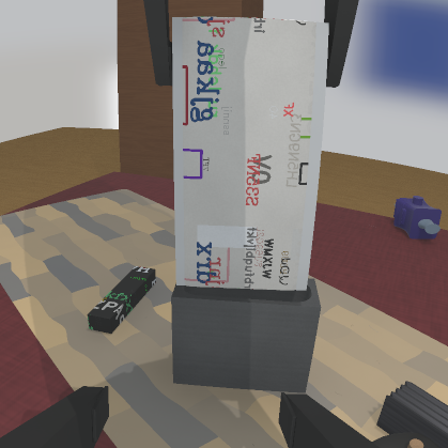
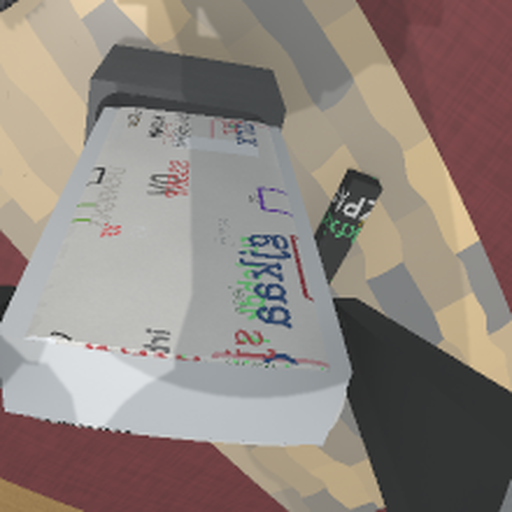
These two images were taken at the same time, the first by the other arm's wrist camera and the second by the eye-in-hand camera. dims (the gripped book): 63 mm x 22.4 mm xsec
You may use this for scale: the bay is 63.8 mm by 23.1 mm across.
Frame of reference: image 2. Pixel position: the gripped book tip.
(190, 143)
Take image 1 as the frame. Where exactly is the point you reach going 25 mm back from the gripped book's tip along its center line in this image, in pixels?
(242, 230)
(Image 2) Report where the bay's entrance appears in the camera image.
(182, 132)
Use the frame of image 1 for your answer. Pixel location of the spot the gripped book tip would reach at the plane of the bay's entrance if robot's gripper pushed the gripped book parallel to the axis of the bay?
(240, 284)
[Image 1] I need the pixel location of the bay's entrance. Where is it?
(247, 287)
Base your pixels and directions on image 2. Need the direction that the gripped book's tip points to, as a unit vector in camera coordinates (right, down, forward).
[0.03, -0.41, 0.91]
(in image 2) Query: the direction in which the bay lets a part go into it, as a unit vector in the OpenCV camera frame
[0.05, -0.42, 0.91]
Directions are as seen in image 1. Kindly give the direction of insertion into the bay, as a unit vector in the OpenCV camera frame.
[-0.02, 0.88, 0.48]
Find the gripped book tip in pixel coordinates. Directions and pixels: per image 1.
(240, 277)
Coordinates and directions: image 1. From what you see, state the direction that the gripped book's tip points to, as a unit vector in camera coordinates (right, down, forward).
[0.00, 0.87, 0.49]
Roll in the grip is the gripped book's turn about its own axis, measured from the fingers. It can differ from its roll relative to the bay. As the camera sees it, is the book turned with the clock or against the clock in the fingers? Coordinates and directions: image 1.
with
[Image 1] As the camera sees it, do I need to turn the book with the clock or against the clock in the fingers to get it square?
against
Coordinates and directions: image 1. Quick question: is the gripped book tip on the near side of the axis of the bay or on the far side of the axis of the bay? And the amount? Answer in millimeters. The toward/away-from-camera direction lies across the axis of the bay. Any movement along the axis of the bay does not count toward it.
2.3 mm to the far side
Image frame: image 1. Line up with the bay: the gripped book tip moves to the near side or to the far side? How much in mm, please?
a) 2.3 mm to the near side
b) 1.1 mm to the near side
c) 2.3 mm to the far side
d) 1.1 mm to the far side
a
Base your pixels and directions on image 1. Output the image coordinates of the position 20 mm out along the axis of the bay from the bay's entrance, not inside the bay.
(249, 249)
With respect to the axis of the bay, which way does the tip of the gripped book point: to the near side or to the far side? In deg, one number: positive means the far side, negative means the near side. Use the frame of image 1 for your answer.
+0.9
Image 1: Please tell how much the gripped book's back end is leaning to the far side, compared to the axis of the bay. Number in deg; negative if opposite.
-0.9
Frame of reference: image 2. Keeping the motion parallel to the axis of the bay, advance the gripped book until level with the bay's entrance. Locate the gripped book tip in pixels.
(191, 139)
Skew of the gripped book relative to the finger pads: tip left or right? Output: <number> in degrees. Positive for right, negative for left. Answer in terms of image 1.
-1.4
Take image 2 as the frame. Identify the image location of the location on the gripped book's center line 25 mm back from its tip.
(188, 173)
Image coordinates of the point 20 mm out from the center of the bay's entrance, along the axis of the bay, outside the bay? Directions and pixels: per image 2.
(179, 154)
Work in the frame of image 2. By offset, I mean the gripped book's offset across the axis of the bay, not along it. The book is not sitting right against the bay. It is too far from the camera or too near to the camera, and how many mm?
Too far from the camera, by 2.5 mm.
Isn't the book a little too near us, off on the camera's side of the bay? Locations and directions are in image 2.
No
